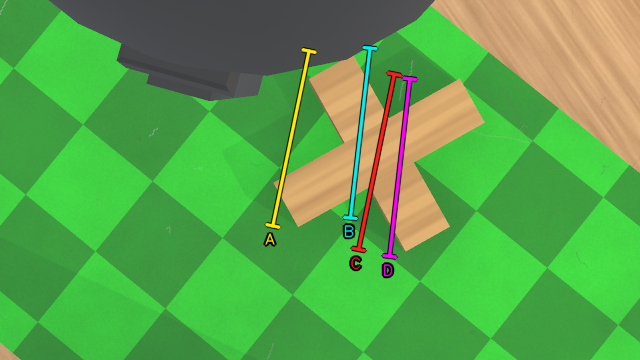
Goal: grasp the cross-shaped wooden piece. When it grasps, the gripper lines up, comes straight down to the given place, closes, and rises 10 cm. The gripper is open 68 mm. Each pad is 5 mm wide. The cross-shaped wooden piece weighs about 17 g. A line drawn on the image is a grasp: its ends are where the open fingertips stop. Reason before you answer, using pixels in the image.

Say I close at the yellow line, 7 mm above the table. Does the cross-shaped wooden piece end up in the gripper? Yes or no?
Open fingertips: (272, 225) and (309, 51)
Way in: clear.
The fingers overlap it by 4 mm from their tips.
They only catch its edge, so the first finger pushes it aside.
Answer: No
